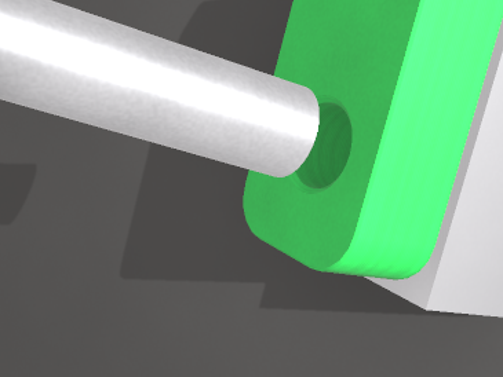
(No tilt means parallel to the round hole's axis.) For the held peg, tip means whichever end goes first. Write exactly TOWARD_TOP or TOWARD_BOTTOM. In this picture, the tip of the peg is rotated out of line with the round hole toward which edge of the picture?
TOWARD_BOTTOM
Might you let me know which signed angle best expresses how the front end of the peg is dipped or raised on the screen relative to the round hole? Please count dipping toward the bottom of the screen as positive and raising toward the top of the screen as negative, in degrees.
+4°
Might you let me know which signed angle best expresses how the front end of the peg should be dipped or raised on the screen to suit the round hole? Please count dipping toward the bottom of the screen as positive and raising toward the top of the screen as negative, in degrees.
-4°
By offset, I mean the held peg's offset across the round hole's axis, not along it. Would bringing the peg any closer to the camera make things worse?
Yes
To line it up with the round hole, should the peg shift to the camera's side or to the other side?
the other side
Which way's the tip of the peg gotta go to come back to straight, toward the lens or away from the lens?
Away
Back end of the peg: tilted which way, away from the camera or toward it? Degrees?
Away from the camera, 4°
